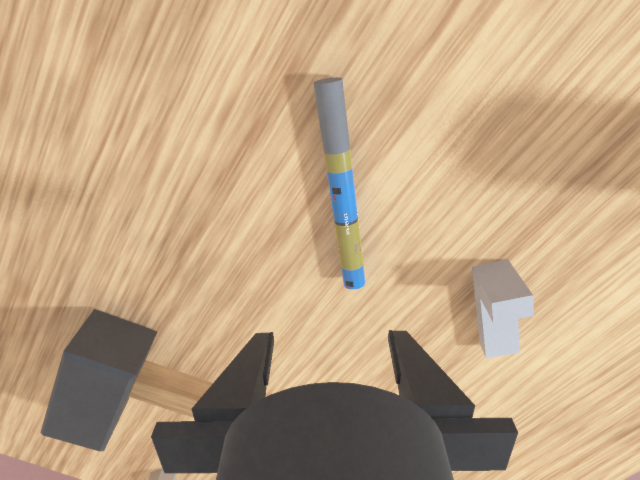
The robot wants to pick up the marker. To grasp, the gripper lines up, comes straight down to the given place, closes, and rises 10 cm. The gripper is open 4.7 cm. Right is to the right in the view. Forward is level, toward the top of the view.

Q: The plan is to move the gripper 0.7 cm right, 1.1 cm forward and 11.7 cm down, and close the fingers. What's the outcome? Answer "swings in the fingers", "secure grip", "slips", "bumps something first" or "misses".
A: secure grip
